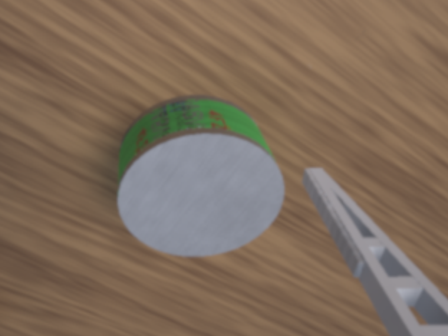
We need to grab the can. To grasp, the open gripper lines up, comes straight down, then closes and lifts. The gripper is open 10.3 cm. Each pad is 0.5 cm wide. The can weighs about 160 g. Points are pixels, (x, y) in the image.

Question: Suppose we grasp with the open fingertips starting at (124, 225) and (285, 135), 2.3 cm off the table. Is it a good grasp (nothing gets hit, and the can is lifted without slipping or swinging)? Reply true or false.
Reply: true
